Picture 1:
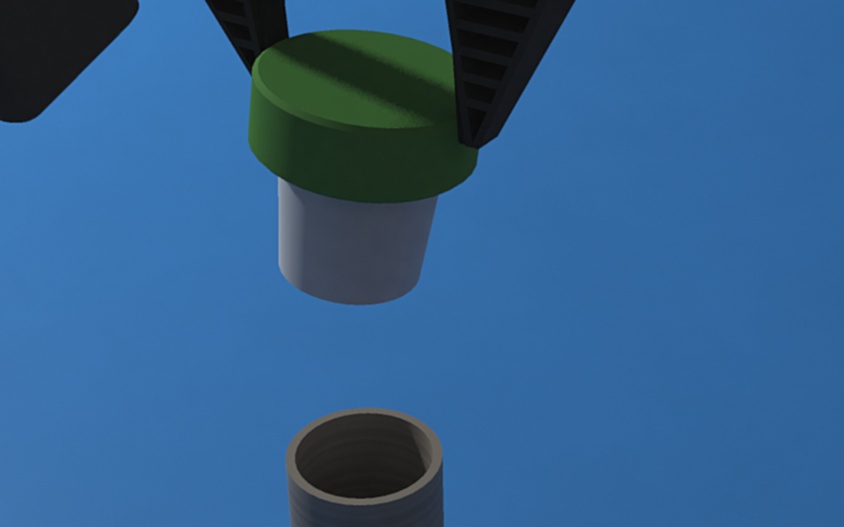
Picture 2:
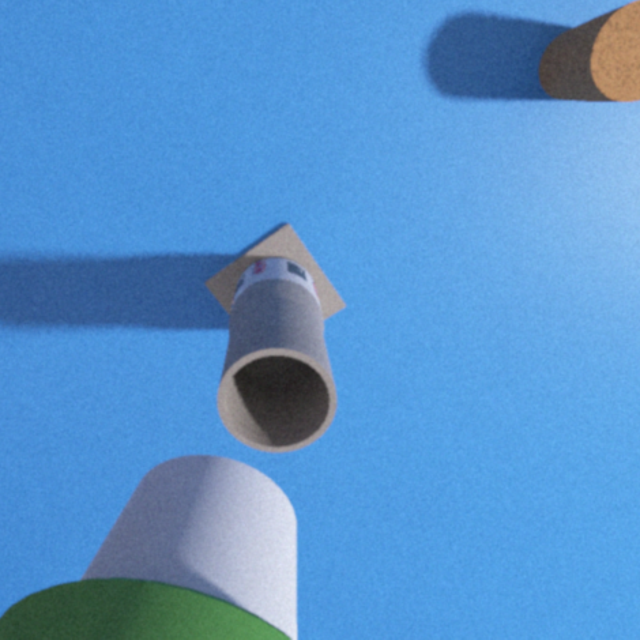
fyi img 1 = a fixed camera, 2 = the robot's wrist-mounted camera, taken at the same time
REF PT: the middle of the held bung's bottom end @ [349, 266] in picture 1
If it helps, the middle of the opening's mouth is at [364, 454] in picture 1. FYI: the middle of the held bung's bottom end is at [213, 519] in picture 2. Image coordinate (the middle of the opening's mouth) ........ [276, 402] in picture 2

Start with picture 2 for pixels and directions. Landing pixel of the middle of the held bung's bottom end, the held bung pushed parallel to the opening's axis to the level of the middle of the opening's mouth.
[238, 358]

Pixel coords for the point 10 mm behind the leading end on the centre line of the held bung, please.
[199, 570]

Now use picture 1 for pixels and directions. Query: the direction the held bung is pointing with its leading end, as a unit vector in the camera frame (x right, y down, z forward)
[-0.12, 0.85, 0.52]

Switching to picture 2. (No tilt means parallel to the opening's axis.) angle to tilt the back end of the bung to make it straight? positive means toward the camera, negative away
+5°

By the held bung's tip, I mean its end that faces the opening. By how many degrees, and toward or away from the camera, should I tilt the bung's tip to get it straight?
5 degrees, away from the camera.

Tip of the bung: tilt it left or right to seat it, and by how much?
Left by 6°

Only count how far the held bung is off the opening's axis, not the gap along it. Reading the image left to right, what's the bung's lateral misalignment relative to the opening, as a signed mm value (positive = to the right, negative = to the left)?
-12.5 mm

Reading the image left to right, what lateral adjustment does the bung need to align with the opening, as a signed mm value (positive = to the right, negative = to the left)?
+12.5 mm

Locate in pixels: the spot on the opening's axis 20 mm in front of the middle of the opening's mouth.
[277, 442]

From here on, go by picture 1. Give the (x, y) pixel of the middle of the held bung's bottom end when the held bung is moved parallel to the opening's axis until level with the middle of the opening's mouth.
[362, 506]

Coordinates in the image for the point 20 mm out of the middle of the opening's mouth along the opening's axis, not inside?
[360, 385]

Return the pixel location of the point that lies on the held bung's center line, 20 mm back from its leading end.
[359, 180]

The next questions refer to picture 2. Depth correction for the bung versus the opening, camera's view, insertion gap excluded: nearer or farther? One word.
farther

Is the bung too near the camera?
Yes

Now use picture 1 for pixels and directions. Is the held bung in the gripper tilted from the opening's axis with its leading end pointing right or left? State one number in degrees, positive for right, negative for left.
-8

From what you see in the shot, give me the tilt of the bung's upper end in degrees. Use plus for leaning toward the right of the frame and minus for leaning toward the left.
8°
